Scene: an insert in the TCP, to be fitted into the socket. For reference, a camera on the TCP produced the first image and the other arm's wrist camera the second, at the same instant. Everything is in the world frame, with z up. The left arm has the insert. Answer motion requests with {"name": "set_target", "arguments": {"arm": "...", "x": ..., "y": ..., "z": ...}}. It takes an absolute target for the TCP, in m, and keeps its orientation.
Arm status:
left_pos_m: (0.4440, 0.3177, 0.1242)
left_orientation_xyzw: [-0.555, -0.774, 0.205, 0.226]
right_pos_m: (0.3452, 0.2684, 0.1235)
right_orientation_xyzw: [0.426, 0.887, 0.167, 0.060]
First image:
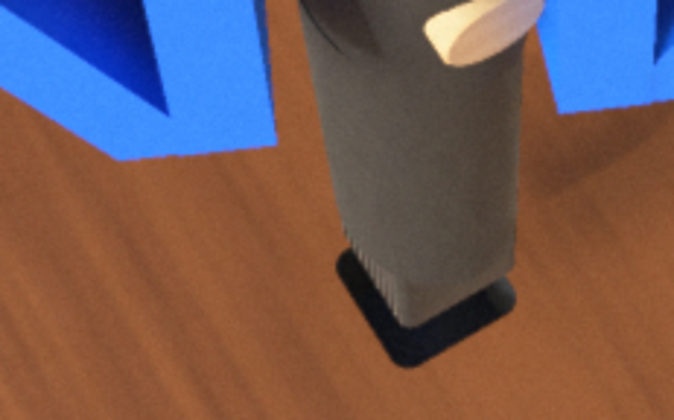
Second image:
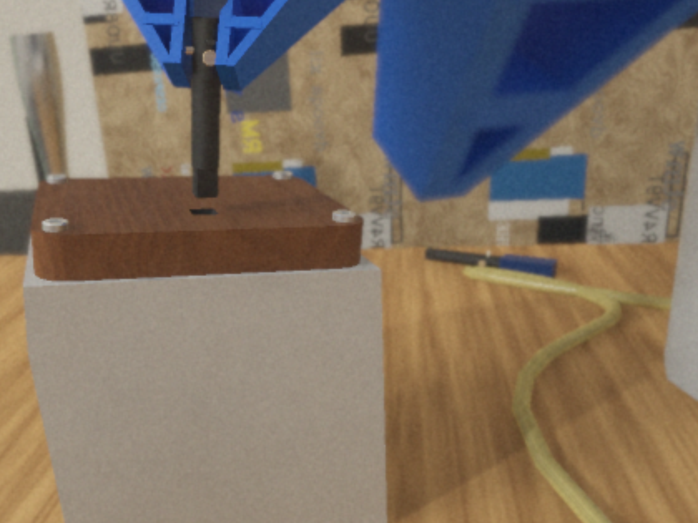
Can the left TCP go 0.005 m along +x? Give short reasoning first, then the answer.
Now at (0.4440, 0.3177, 0.1242)
Move by (0.0050, 0.0000, 0.0000)
x: 0.4440 + 0.0050 = 0.4490
y: 0.3177 + 0.0000 = 0.3177
z: 0.1242 + 0.0000 = 0.1242
Answer: {"name": "set_target", "arguments": {"arm": "left", "x": 0.4490, "y": 0.3177, "z": 0.1242}}
